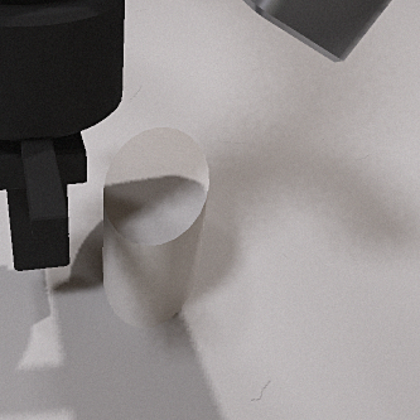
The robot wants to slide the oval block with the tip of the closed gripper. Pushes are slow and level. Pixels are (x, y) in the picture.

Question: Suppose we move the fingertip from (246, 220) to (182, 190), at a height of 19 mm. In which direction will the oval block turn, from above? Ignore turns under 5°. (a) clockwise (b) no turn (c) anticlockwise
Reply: c
